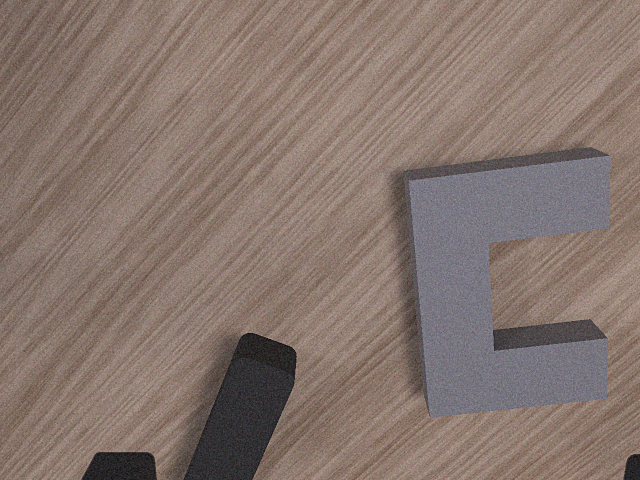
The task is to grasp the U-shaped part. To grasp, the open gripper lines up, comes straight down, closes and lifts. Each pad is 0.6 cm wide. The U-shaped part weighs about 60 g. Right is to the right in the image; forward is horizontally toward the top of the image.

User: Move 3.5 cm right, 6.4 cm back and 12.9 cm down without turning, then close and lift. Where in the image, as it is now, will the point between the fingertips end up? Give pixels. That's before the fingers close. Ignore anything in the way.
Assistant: [443, 390]

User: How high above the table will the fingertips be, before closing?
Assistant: 0.8 cm

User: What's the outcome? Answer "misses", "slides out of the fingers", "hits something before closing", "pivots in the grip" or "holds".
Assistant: hits something before closing

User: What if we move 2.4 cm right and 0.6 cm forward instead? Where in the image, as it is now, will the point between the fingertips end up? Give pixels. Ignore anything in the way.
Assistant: [546, 439]

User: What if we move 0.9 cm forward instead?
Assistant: [391, 424]

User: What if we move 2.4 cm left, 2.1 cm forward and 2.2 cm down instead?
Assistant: [245, 293]

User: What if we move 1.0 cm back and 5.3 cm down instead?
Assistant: [366, 360]
